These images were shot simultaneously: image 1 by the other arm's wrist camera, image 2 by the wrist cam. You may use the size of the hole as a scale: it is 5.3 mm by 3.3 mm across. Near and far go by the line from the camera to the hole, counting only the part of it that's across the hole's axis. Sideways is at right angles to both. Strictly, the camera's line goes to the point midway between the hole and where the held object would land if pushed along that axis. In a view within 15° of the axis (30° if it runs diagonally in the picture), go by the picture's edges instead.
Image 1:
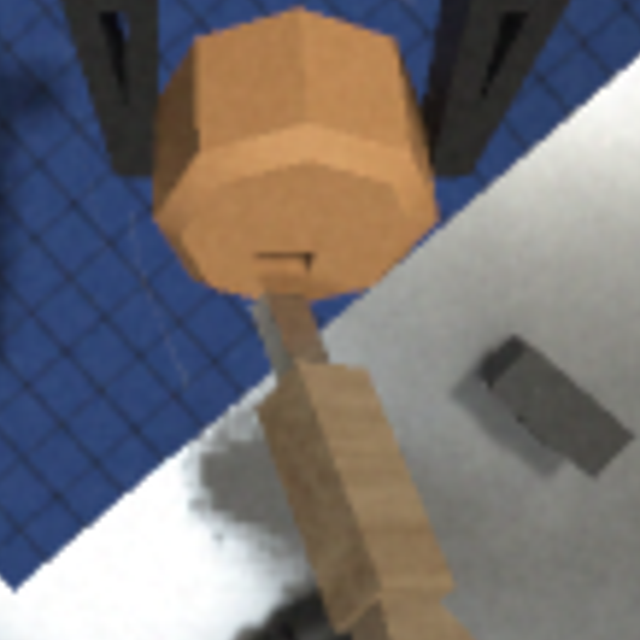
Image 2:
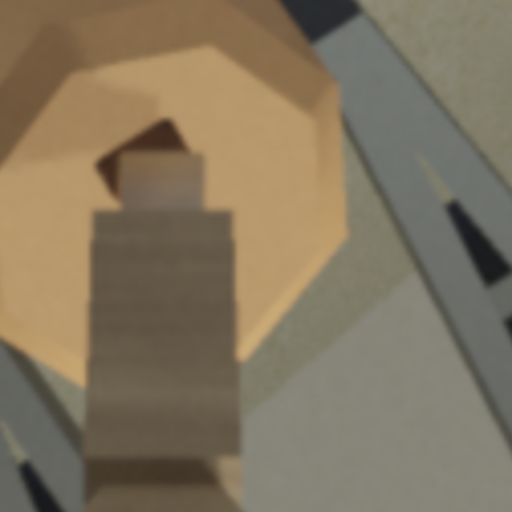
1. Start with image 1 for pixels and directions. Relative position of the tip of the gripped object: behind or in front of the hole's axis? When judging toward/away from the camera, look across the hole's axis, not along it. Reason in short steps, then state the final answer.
Image 1: tip at (277, 301), hole at (283, 262)
Image 2: tip at (162, 171), hole at (143, 160)
Let g be the gap along the axis, d the offset away from image 1's camera, and s the offset to the right in image 1
s ≈ -0.8 mm
In image 1 it looks 3.5 mm out along the axis: 0.8 g + 0.6 d = 3.5
In image 2 it looks 1.1 mm out along the axis: 0.47 g - 0.87 d + 0.14 s = 1.1
Solving: g = 3.9 mm, d = 0.7 mm
Answer: behind
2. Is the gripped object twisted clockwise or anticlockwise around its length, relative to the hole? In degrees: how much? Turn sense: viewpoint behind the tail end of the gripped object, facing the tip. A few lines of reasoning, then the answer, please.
Across its tip, its midline runs from (256, 299) to (298, 303)
Matched to the hole, that would run from (252, 307) to (302, 296)
So it's rolled about 27° clockwise
Answer: clockwise, 27 degrees
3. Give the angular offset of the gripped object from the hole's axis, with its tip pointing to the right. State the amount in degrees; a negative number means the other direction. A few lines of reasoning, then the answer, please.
Tip at (277, 301)
30 mm back along its center line: (389, 595)
If it were straight, that would be at (297, 603)
The difference has a component of 92.8 px to the right
At about 12.46 px/mm, that's 92.8 / 12.46 = 7.4 mm
Its tail end leans asin(7.4 / 30) = 14° that way, so its tip points to the left
Answer: -14
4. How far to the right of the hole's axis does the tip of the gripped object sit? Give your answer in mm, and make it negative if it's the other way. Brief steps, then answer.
Tip at (277, 301), hole at (283, 262)
Gap along the axis ≈ 3.9 mm
Pushed straight in, it lands at (275, 268)
Its miss has a component of 8.8 px to the left
Scale that way ≈ 10.84 px/mm
Offset = 8.8 / 10.84 = 0.8 mm
Answer: -0.8
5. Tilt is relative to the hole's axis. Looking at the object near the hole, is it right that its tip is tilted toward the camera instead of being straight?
Yes
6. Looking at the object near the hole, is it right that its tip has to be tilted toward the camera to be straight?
No
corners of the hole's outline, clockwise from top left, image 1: (256, 251), (314, 251), (311, 273), (253, 273)
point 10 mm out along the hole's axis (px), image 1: (290, 352)
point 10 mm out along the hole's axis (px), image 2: (184, 238)
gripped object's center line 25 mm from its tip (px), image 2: (162, 438)
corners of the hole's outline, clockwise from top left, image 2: (90, 162), (169, 113), (194, 157), (117, 206)
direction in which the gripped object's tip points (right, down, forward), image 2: [0.00, -0.73, 0.69]
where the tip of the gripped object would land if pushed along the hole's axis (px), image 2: (146, 142)
